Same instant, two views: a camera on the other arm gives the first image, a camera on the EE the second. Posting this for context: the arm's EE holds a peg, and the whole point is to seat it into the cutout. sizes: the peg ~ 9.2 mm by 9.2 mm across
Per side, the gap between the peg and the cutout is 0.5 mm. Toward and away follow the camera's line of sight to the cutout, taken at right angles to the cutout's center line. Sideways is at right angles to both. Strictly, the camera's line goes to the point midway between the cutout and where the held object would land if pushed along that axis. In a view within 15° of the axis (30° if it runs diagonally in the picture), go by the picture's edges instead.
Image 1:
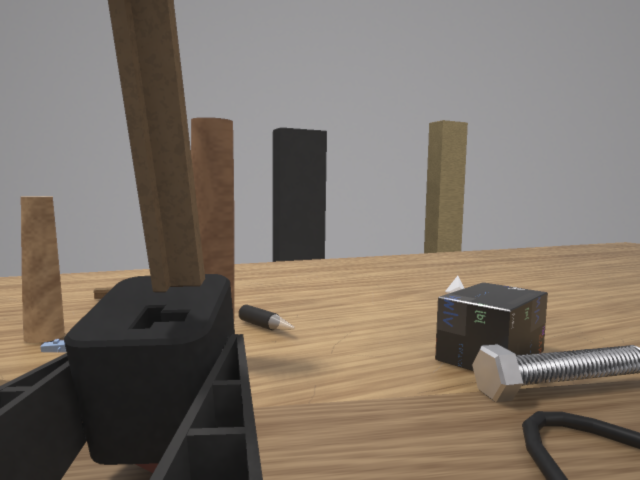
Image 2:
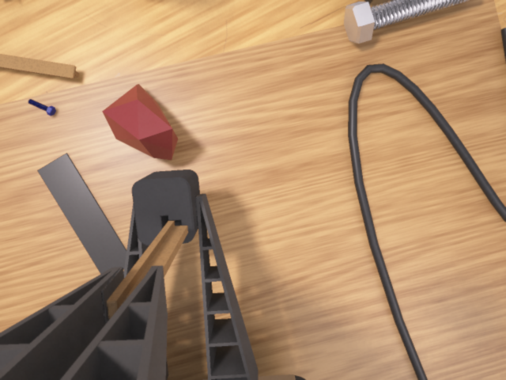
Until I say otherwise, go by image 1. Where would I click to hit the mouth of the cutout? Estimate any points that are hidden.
(162, 315)
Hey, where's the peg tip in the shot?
(182, 284)
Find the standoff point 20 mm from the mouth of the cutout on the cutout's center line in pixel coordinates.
(149, 229)
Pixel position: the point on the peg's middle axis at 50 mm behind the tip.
(148, 30)
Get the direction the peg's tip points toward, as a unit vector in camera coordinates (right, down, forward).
[0.02, 0.95, 0.32]
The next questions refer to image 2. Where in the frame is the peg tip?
(178, 229)
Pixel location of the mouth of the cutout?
(171, 225)
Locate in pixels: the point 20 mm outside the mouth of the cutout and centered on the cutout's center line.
(162, 237)
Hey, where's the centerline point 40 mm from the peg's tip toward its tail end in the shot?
(158, 260)
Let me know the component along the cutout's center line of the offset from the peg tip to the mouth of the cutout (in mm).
8 mm
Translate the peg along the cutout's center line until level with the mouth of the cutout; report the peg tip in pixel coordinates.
(181, 224)
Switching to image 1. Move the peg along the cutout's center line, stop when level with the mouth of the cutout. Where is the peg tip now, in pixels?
(186, 315)
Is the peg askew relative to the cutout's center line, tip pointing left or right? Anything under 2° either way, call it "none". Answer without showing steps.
none
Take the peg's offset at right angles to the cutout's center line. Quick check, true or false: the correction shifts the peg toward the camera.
False
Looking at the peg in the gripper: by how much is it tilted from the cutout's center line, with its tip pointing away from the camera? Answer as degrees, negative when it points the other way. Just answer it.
0.7
